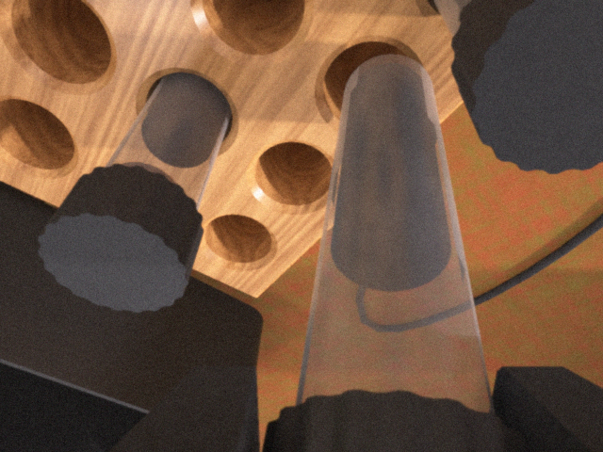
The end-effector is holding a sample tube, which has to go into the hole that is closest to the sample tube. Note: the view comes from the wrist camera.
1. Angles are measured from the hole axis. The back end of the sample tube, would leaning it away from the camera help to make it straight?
Yes
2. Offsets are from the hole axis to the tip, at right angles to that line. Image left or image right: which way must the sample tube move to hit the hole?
Image left
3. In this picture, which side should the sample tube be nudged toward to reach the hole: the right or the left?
It should be nudged toward the left.
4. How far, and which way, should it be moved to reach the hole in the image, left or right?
3.7 mm left
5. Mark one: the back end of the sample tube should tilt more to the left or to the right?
right
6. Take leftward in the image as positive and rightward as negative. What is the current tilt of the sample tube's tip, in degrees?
-4.2°
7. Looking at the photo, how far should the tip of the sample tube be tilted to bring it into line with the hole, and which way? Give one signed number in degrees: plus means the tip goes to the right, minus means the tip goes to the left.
-4.2°
